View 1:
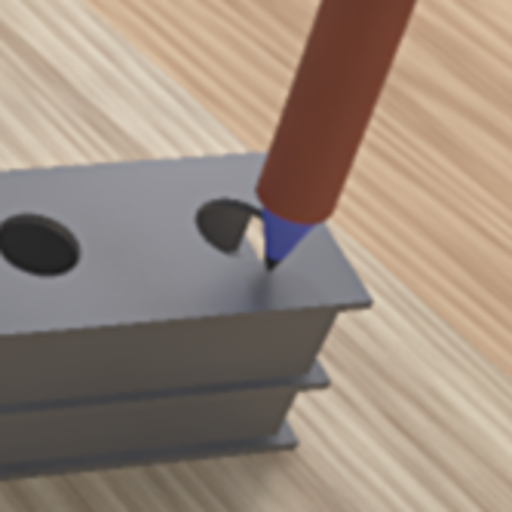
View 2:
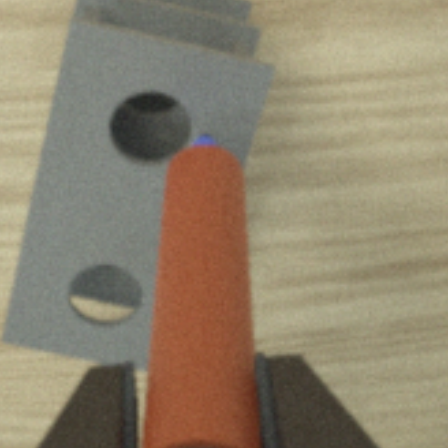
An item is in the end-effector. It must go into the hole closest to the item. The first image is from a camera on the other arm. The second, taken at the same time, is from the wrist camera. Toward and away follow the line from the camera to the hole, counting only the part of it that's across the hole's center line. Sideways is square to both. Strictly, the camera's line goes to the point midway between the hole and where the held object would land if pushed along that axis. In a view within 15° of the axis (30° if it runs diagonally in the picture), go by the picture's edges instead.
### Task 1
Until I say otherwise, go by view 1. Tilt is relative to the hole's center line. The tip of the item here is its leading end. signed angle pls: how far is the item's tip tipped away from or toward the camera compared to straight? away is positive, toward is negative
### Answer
-2°
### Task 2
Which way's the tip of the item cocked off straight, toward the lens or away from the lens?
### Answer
Toward
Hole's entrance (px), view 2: (150,129)
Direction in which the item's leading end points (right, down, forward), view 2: [0.04, -0.37, 0.93]
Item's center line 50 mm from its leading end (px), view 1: (357,30)
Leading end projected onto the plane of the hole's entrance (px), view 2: (205,135)
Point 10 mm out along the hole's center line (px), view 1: (255,187)
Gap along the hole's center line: 0.2 mm
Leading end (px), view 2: (205,136)
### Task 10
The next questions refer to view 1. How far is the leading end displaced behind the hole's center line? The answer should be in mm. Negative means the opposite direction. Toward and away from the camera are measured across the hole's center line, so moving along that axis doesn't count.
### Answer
-6.6
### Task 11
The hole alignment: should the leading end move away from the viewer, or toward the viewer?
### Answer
Away
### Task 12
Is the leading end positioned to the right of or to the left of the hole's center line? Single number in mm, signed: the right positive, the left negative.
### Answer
+7.1
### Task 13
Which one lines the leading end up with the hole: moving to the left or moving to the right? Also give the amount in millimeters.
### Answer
Left, 7.1 mm
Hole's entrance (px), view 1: (237,228)
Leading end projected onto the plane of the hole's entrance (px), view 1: (268,269)
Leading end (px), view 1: (268,269)
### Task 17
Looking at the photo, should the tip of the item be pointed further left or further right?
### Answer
It should be pointed further left.
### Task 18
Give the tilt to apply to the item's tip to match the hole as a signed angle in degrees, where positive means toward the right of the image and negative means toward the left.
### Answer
-3°
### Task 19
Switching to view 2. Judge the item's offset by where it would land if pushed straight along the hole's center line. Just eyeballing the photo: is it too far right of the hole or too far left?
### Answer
It's too far right.
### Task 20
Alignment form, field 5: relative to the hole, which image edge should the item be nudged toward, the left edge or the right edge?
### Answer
Left edge
